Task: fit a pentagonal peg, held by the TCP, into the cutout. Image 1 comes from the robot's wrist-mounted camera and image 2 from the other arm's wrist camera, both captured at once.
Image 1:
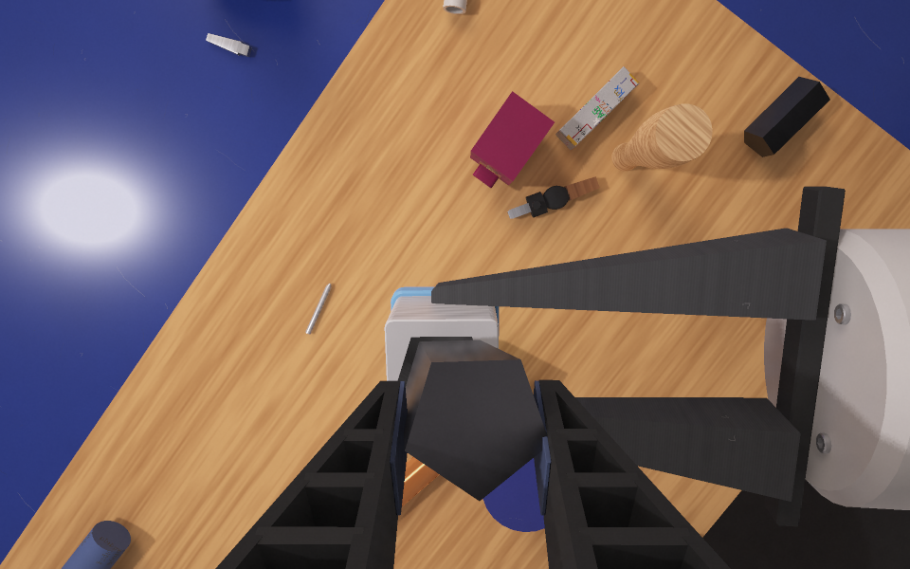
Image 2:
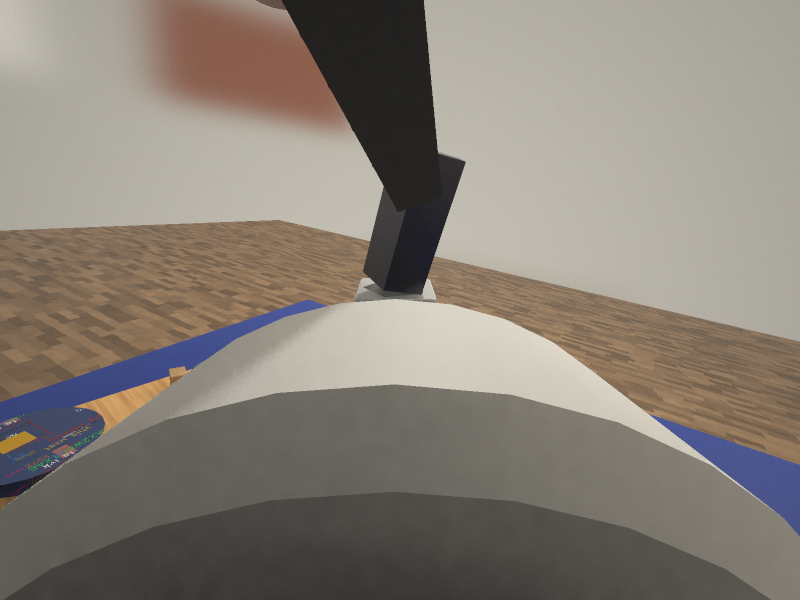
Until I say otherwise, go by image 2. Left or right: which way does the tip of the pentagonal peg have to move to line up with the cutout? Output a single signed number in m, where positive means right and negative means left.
0.0003
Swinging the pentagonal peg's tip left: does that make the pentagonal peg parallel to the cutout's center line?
no
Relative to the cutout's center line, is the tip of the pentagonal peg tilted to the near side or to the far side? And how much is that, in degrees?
far side, 7.3 degrees
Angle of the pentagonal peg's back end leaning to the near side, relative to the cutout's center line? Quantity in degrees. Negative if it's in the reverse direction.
7.3
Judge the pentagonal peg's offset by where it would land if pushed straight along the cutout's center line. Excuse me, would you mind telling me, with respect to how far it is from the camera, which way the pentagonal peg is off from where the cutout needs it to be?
Too near the camera
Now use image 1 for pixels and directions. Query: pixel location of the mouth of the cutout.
x=442, y=376
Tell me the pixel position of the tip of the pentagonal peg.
x=450, y=382
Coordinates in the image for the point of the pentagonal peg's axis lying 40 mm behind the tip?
x=471, y=413
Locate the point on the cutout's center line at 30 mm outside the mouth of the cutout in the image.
x=436, y=431
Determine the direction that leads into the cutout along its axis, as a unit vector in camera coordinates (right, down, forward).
[0.02, -0.23, 0.97]
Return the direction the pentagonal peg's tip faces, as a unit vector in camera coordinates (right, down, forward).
[-0.10, 0.03, 0.99]
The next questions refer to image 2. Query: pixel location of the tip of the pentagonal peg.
x=395, y=280
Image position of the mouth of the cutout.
x=395, y=287
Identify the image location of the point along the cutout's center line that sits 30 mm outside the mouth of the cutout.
x=396, y=210
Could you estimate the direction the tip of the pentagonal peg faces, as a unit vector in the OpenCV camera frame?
[-0.27, 0.87, 0.42]
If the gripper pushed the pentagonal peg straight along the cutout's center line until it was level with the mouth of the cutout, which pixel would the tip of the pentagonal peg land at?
x=394, y=289
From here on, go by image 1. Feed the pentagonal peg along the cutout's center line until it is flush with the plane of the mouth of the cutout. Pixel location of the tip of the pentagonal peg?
x=450, y=376
